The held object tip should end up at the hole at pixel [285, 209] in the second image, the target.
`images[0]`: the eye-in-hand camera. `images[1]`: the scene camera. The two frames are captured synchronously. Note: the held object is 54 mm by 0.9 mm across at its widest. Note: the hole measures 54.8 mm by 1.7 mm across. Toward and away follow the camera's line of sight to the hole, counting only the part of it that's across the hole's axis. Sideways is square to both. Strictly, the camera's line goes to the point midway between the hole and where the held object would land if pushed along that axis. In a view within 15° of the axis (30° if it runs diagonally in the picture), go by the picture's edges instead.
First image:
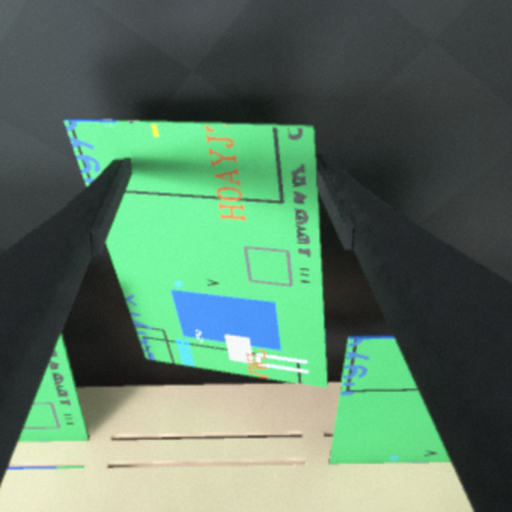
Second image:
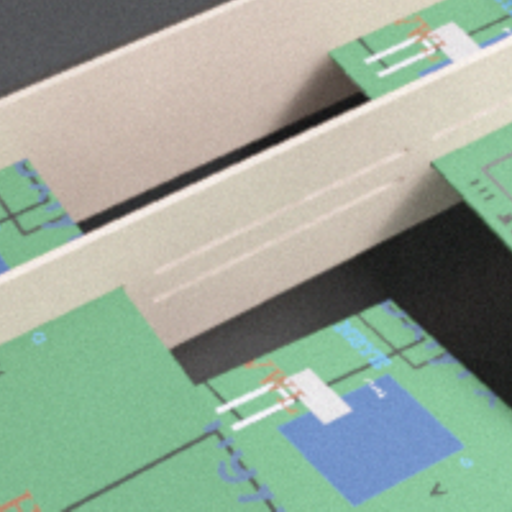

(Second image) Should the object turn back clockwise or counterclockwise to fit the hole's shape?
counterclockwise

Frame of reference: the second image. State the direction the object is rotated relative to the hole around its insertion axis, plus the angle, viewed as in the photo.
clockwise, 15.9°

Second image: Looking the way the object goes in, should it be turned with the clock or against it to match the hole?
Against it

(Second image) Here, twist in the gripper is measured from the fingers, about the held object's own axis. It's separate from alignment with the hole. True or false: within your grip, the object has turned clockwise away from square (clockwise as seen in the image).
True

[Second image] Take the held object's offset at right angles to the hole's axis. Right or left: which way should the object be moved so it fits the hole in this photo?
right

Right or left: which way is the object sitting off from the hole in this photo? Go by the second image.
left

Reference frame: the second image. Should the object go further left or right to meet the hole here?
right

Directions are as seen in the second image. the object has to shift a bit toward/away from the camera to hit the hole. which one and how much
toward, 14 mm

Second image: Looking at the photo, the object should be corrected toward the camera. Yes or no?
Yes

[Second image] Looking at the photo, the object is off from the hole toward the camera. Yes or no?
No

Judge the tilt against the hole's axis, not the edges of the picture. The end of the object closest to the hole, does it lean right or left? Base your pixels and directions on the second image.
It leans left.

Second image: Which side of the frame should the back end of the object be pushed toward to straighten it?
Left

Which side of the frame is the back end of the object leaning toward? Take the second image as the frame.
Right
